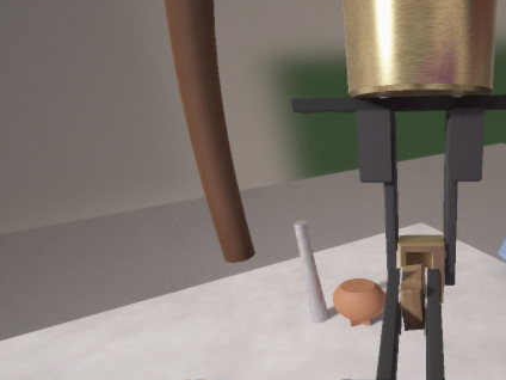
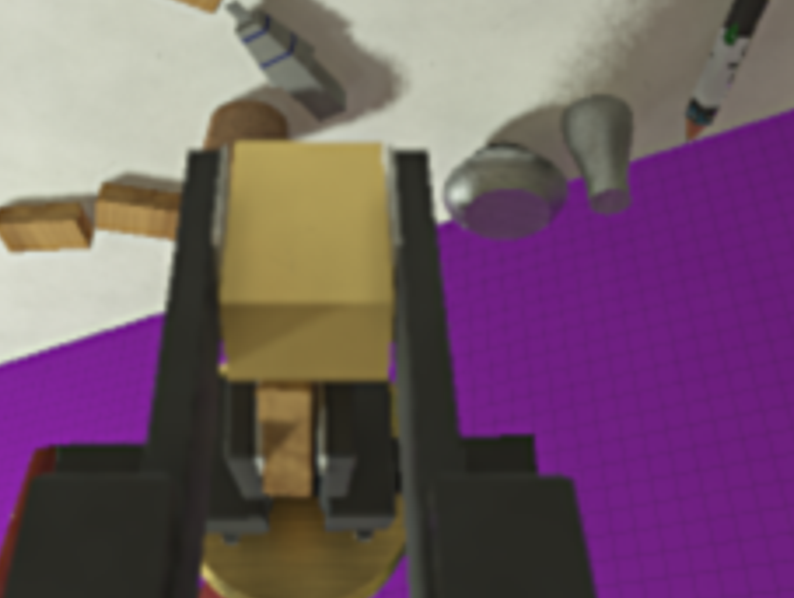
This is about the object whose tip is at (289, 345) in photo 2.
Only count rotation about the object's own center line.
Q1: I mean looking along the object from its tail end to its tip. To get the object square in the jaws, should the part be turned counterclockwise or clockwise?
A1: Clockwise

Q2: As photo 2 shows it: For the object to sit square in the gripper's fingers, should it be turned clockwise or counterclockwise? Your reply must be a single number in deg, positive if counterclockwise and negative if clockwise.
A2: 6.5

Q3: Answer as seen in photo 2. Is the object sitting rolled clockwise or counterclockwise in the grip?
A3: Clockwise
